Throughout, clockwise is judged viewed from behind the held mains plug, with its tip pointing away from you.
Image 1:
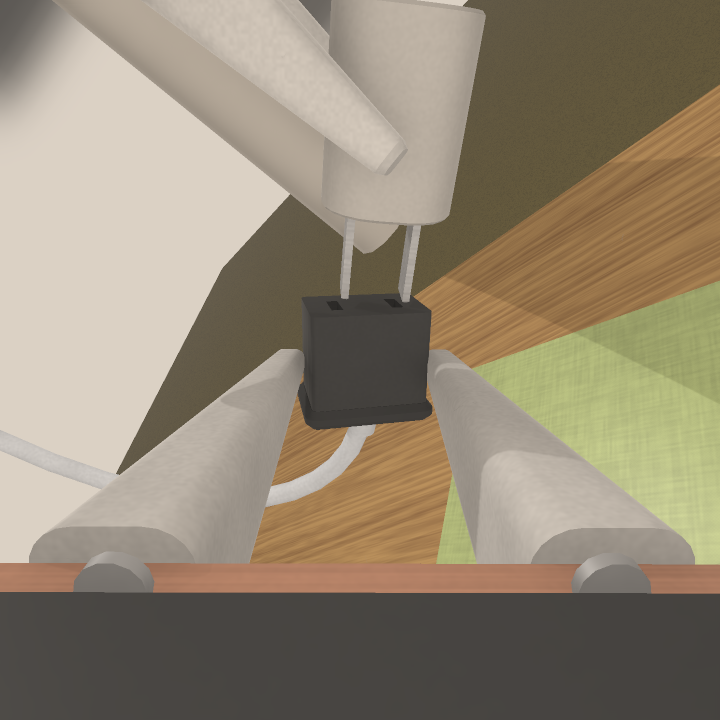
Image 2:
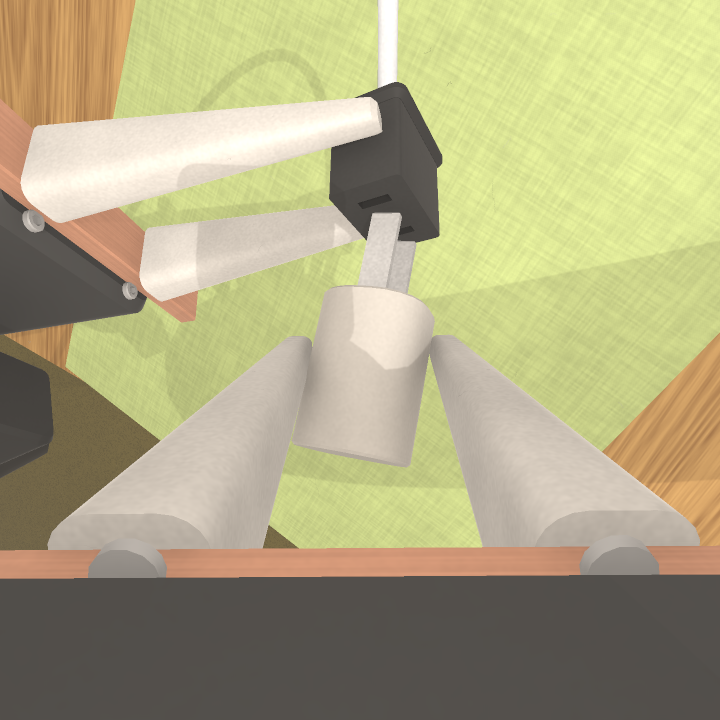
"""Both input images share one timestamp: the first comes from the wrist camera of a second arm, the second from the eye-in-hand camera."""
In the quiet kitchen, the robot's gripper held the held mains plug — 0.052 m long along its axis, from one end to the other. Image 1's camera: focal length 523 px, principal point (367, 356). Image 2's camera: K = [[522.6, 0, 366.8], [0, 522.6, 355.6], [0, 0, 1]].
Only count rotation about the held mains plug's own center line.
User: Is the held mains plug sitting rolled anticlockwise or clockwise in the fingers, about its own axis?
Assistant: Anticlockwise

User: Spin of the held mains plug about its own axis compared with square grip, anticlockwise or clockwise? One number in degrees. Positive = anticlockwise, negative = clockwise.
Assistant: 19
